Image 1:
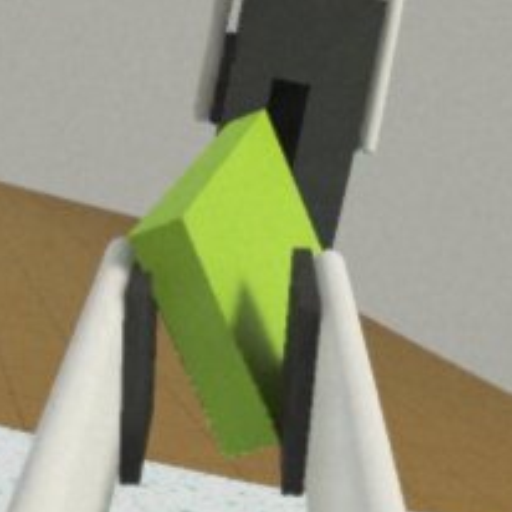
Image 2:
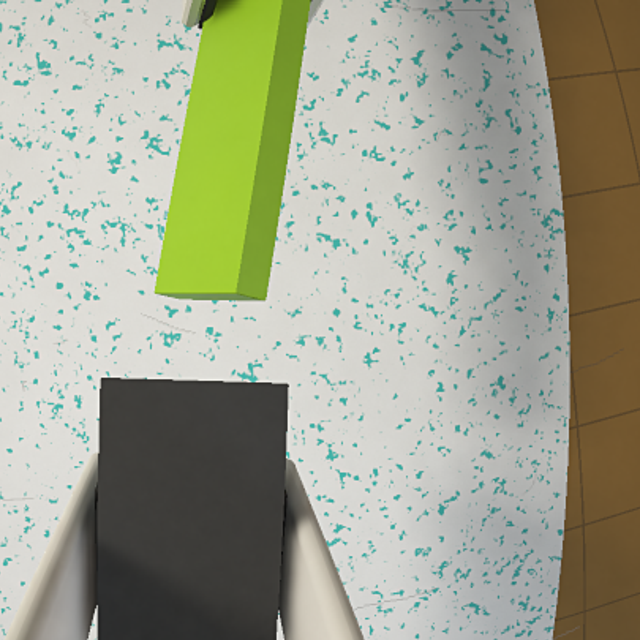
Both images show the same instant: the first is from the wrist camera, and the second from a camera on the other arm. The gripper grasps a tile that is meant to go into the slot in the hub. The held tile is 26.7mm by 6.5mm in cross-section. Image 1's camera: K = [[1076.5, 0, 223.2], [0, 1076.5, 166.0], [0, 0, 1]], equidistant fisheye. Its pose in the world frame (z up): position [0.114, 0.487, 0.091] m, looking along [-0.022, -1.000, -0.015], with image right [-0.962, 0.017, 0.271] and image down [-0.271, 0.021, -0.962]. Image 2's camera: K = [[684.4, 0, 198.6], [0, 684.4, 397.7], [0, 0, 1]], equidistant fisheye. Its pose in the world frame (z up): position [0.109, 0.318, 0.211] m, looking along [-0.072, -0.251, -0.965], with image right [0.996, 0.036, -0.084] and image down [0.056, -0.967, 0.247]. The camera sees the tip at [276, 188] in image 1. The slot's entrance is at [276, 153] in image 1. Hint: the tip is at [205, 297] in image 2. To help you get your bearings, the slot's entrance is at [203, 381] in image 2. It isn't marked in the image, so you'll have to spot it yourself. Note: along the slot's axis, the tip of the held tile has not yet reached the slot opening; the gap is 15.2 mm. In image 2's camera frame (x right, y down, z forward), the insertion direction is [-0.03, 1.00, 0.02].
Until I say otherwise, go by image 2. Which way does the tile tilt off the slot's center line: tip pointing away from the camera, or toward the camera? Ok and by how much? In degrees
1° away
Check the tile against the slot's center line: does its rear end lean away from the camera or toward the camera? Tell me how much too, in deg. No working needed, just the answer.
1° toward
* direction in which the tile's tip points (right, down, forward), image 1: [0.15, -0.20, 0.97]
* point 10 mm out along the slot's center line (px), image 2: [205, 324]
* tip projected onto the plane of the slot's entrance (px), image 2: [203, 381]
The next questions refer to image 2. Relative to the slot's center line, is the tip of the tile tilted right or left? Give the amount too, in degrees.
8° left
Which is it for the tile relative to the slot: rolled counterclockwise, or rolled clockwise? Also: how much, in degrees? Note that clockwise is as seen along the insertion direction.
34° counterclockwise
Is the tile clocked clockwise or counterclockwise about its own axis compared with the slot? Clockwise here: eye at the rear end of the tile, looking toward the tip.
counterclockwise
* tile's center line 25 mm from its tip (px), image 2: [227, 166]
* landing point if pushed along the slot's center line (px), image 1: [274, 166]
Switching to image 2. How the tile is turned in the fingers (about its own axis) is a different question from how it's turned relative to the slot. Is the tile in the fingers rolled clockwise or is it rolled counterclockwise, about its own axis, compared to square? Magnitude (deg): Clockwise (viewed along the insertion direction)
26° counterclockwise
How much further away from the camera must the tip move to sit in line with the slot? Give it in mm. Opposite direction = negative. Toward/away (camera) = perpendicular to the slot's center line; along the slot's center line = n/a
-2.5
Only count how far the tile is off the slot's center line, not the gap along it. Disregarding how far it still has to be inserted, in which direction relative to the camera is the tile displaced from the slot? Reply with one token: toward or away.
away
